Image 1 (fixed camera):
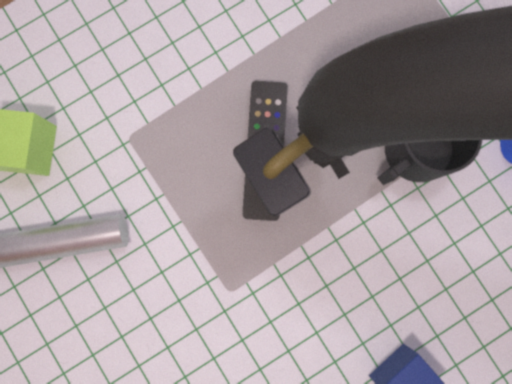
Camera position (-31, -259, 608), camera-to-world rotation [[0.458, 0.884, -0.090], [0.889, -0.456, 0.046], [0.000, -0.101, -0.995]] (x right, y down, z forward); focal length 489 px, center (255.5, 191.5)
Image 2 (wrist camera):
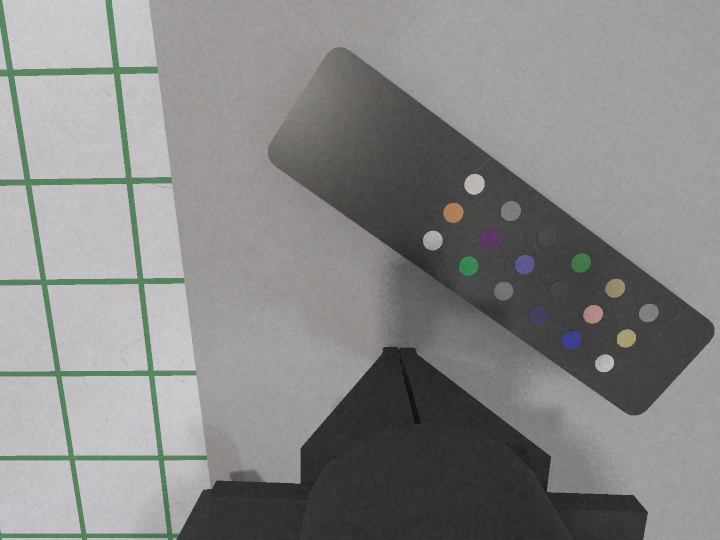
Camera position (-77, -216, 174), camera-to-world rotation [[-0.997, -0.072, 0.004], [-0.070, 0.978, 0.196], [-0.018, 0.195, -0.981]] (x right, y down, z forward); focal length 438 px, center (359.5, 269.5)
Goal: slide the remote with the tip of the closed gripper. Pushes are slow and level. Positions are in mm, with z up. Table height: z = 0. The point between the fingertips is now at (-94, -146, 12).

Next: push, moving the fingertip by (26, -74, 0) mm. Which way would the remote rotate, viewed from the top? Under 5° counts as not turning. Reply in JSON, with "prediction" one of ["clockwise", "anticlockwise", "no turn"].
{"prediction": "clockwise"}

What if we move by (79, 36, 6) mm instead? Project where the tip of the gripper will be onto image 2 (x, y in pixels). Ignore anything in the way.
(192, 443)

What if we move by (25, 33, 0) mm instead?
(329, 439)

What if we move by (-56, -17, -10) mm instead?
(537, 328)
